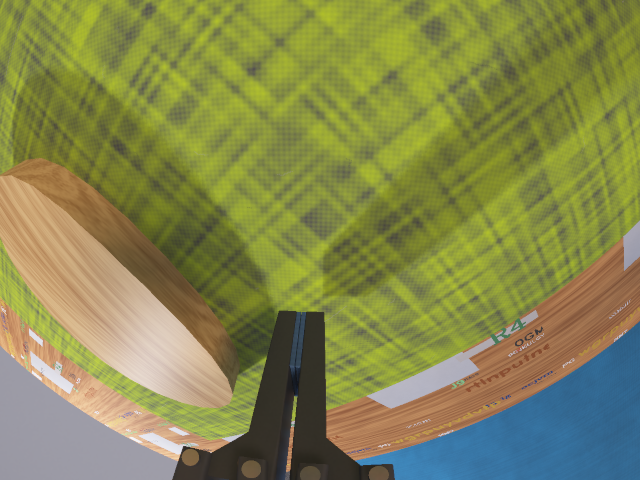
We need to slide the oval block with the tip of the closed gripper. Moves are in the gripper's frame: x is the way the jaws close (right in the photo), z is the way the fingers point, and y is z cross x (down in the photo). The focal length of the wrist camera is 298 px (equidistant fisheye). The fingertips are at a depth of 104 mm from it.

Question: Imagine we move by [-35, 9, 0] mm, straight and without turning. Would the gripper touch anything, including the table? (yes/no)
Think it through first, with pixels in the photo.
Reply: Path of the gripper's tip: [302, 329] to [218, 338]
Height above the table: 11 mm to 11 mm
After 30 mm, a finger hits the oval block at [214, 361].
Answer: yes
